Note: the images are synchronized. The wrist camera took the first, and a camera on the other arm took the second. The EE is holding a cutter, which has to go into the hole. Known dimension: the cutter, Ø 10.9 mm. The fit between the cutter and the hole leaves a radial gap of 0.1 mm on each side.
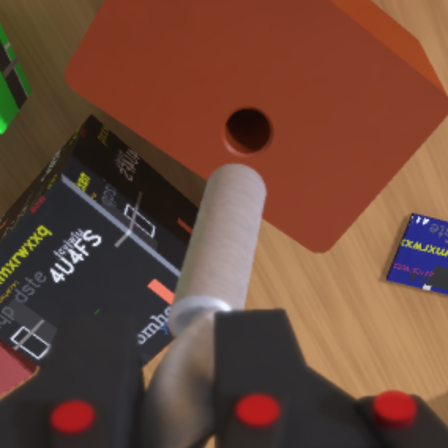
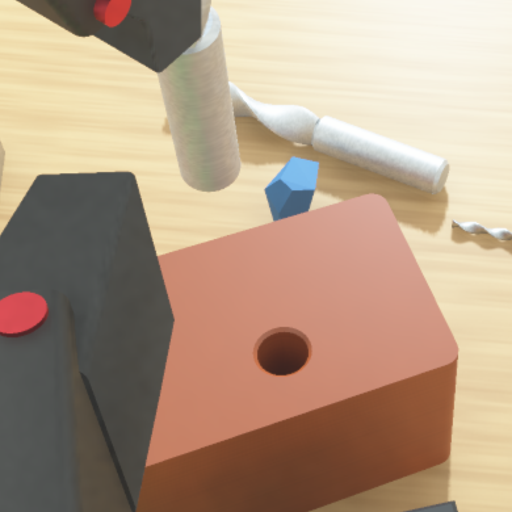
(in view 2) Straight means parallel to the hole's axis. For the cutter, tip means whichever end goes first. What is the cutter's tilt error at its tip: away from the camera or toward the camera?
The tip is off by 8° away from the camera.
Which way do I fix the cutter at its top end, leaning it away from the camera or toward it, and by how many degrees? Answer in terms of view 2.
Away from the camera, 8°
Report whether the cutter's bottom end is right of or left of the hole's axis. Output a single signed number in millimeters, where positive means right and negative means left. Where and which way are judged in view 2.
-7.5
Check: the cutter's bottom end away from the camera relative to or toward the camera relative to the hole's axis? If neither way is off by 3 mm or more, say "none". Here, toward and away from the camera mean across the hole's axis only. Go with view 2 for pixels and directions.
away
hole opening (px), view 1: (247, 132)
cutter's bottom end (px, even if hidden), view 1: (236, 187)
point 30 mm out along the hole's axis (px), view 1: (244, 183)
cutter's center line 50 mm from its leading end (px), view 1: (192, 370)
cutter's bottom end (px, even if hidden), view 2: (210, 169)
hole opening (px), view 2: (282, 351)
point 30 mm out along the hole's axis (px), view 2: (270, 270)
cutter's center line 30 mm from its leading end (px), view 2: (191, 66)
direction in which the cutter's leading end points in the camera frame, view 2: [-0.07, 0.46, 0.88]
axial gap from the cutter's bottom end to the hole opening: 54.7 mm
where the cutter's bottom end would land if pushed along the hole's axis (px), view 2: (243, 333)
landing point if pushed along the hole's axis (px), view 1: (243, 91)
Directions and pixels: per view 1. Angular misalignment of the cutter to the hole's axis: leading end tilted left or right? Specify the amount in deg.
right, 5°
